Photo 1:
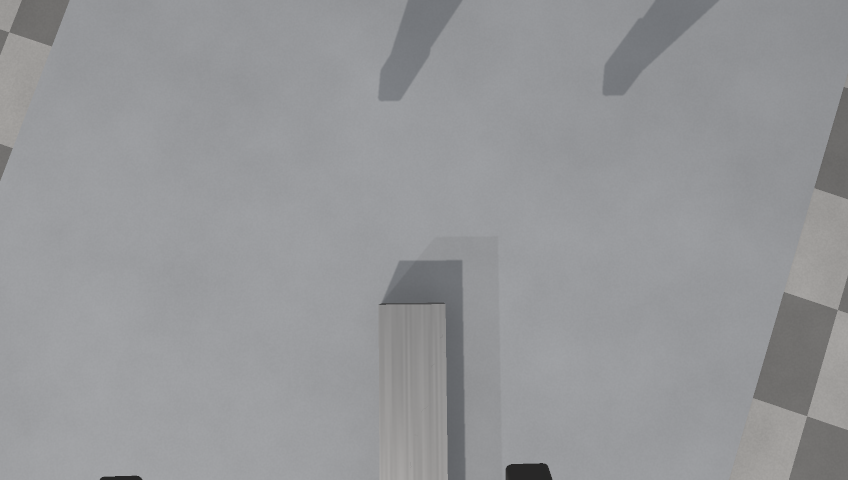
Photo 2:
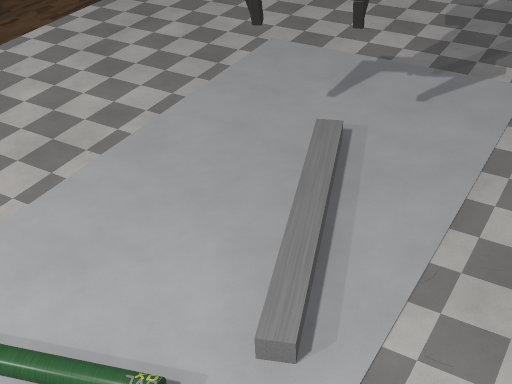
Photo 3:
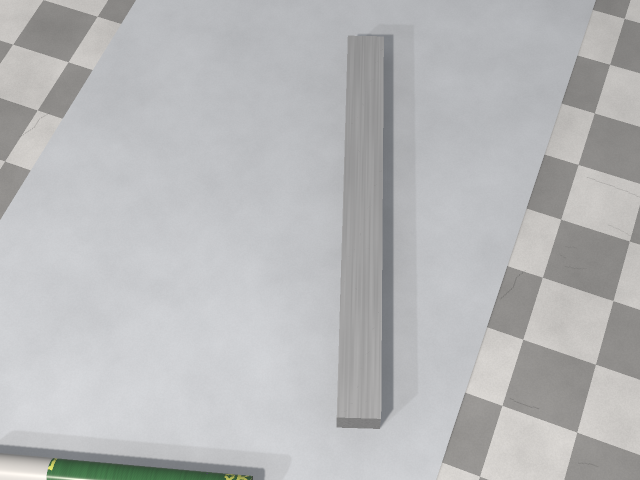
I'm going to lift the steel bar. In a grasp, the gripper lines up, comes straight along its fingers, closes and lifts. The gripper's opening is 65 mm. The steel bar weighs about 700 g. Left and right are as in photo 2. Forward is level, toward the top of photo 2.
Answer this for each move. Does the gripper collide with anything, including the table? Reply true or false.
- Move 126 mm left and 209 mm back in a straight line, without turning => false
